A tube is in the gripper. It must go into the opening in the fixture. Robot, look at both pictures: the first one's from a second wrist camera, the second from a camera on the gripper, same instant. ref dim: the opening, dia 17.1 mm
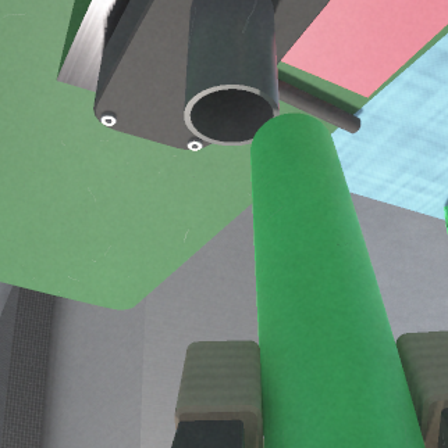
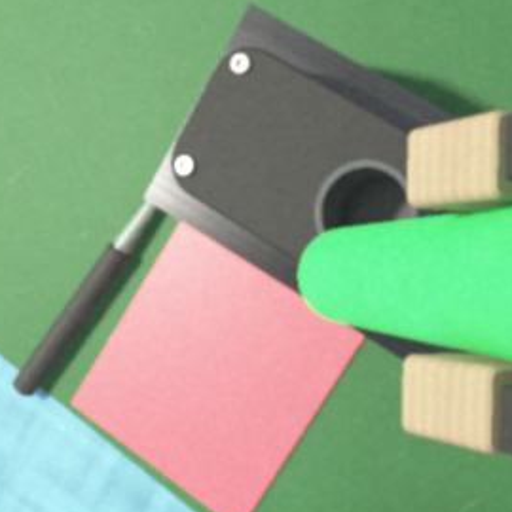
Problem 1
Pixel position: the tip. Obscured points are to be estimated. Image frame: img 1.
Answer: (292, 152)
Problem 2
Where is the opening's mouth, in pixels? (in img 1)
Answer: (231, 116)
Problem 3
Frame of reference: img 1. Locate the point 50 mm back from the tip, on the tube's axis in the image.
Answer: (318, 302)
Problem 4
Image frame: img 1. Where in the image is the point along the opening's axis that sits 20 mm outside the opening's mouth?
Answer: (232, 198)
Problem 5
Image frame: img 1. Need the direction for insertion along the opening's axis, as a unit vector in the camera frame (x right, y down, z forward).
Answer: [-0.04, -0.85, 0.53]
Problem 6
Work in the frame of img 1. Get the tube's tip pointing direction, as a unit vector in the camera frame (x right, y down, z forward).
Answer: [-0.05, -0.49, 0.87]
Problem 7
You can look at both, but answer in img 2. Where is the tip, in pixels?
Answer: (344, 275)
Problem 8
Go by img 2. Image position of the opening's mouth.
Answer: (365, 212)
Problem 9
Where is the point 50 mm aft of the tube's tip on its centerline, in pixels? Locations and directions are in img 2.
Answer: (446, 280)
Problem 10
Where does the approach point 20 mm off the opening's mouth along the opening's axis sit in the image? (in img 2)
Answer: (339, 203)
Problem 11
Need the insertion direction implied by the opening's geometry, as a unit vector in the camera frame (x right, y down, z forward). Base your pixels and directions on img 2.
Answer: [0.25, -0.01, 0.97]
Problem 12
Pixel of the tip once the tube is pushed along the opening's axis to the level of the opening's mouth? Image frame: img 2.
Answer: (354, 276)
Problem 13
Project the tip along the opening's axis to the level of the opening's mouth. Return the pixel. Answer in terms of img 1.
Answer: (290, 120)
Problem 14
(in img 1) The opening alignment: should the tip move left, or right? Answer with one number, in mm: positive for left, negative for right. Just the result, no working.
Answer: 12.0
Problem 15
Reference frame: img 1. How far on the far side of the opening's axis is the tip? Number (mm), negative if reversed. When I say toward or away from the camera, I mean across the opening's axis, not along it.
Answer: 1.8
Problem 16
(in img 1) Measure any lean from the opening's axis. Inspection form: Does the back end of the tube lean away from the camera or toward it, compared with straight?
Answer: The back end leans 28.8° toward the camera.
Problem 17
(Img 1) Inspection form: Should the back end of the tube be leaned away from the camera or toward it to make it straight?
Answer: The back end should be leaned 28.8° away from the camera.
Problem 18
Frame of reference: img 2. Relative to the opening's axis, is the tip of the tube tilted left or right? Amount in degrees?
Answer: Left, 28.8°
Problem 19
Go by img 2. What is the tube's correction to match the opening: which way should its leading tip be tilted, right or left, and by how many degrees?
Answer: Right, 28.8 degrees
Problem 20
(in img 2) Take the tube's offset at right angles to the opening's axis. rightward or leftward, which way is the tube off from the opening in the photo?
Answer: leftward
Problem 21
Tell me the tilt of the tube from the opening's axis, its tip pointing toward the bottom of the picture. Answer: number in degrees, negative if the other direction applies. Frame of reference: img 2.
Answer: -1.4
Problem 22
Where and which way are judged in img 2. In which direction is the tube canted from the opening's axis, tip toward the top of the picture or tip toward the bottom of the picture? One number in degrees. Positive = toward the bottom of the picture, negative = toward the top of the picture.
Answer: -1.4
